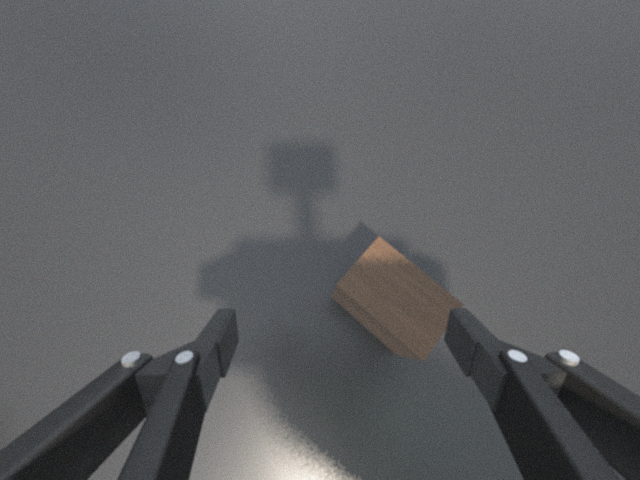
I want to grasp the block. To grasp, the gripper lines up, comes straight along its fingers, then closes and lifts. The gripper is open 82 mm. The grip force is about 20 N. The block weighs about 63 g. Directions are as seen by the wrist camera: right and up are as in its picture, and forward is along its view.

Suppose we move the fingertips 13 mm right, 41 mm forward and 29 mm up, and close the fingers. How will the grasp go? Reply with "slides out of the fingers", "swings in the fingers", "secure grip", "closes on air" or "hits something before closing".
slides out of the fingers

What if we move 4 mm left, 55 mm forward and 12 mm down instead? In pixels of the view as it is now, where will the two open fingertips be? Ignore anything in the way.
(258, 316) and (398, 316)

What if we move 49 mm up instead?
(237, 199) and (446, 200)
